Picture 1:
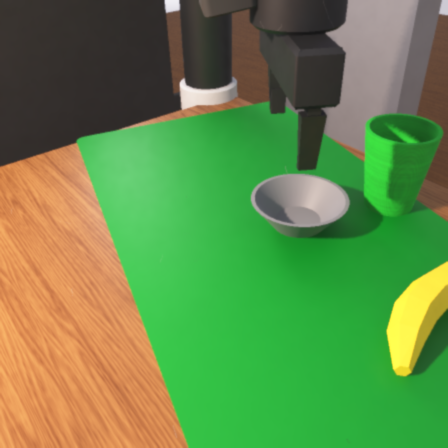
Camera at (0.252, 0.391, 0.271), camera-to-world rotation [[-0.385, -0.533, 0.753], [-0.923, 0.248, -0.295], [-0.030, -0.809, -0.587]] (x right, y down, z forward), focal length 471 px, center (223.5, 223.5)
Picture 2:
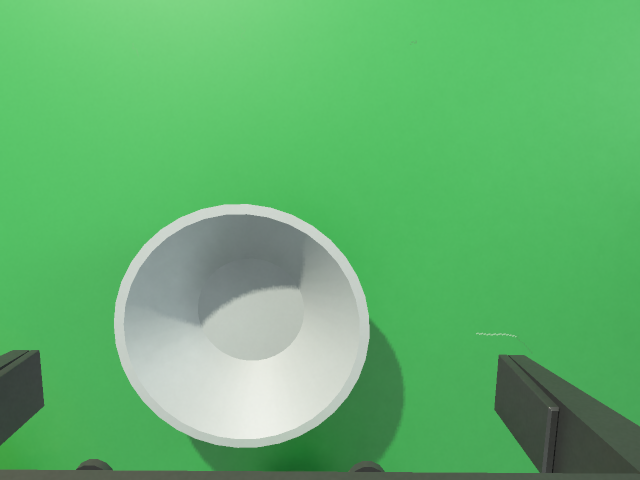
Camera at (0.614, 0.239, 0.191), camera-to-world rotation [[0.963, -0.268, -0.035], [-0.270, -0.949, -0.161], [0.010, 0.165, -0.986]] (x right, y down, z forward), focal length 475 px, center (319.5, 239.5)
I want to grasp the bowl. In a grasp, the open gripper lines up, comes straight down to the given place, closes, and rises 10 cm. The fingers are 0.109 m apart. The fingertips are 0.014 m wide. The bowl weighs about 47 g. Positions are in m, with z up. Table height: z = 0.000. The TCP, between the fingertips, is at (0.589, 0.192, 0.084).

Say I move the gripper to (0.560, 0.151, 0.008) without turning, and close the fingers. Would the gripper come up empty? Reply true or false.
true

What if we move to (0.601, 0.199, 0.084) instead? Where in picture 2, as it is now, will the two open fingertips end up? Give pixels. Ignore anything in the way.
(77, 337) and (535, 341)

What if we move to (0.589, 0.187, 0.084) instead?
(49, 394) and (499, 398)
